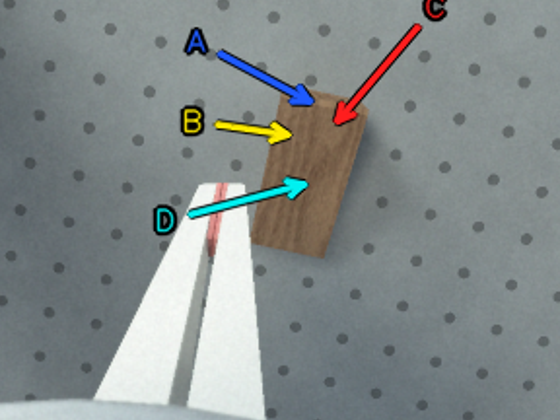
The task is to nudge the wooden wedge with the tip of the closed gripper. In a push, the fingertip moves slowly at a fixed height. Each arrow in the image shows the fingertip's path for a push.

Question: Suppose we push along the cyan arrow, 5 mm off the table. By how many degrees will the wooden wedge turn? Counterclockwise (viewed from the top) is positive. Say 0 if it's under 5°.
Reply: 34
